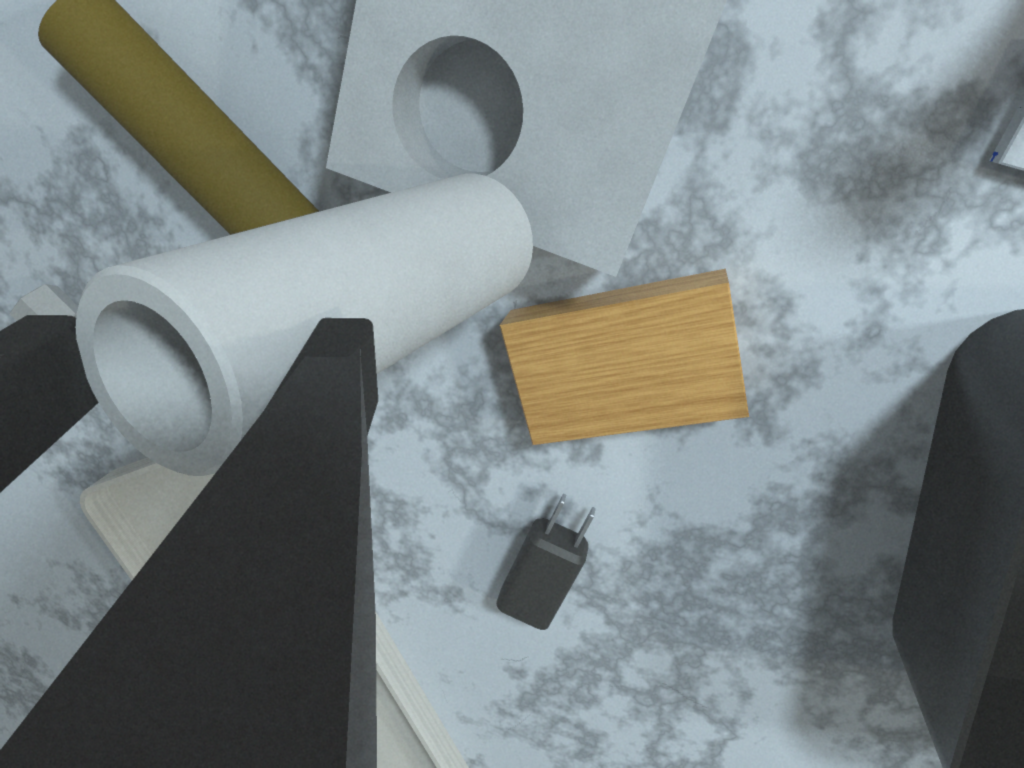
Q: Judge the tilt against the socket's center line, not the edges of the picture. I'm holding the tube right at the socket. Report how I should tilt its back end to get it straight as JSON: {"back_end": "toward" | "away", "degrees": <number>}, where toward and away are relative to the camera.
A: {"back_end": "toward", "degrees": 12}
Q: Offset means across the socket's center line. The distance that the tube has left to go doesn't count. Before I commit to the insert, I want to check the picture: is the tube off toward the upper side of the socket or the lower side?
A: It's off toward the lower side in the picture.
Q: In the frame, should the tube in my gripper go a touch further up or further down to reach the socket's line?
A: up
